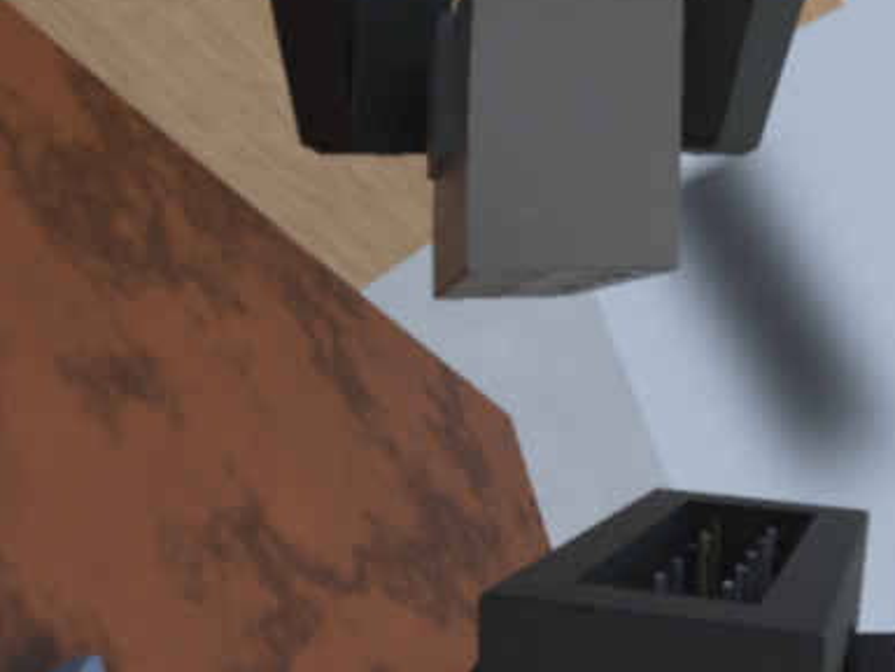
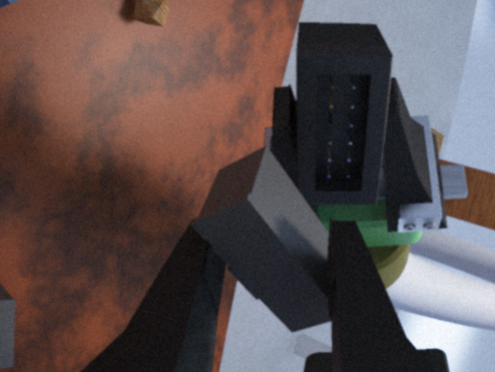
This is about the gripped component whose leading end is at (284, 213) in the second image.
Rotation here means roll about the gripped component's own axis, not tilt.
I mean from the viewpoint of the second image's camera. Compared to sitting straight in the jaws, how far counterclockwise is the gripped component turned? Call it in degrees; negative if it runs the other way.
31

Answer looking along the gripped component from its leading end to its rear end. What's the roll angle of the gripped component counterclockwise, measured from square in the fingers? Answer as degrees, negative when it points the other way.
-31

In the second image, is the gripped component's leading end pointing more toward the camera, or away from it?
Away
